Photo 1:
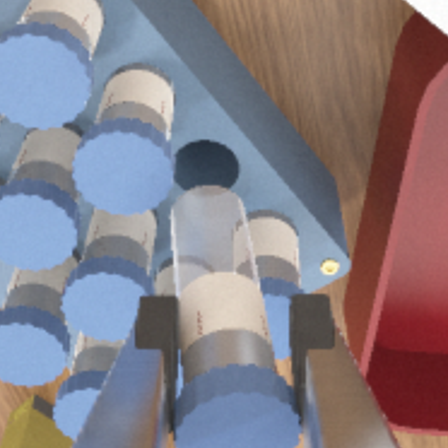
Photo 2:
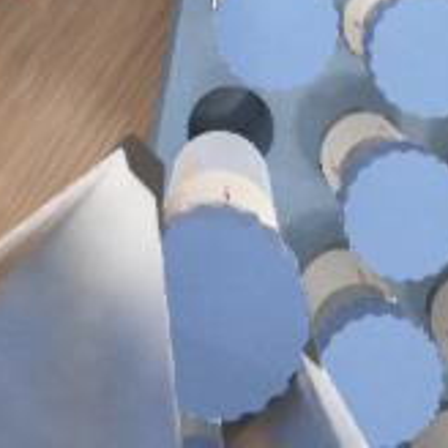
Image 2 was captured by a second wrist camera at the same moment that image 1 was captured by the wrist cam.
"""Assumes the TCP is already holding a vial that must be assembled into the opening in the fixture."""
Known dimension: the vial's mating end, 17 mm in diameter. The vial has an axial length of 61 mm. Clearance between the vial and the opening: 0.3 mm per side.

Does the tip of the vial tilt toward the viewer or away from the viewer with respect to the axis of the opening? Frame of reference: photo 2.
away

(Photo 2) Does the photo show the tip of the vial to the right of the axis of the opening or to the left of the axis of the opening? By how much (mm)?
left, 4.4 mm

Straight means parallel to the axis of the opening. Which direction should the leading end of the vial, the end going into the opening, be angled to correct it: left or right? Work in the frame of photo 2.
left

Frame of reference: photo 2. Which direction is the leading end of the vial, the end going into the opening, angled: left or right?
right

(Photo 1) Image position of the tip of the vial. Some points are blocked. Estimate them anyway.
(207, 213)

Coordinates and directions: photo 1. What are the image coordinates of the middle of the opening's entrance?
(205, 168)

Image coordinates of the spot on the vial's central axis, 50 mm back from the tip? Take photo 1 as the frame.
(231, 385)

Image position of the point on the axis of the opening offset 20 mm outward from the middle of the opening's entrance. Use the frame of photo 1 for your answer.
(202, 217)

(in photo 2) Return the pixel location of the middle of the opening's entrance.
(230, 130)

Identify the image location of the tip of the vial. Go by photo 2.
(220, 180)

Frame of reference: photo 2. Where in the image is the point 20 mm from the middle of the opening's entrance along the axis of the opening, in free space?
(240, 161)

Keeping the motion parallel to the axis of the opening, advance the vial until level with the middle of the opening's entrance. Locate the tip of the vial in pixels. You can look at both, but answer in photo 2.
(211, 140)

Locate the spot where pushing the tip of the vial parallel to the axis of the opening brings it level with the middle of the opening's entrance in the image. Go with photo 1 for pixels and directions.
(210, 155)

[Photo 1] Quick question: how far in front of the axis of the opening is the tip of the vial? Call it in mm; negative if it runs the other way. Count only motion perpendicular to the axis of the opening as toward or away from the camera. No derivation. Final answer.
4.3

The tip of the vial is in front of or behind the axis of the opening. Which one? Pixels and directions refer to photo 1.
in front

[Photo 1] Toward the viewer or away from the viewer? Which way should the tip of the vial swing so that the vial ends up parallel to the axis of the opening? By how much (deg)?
toward, 1°
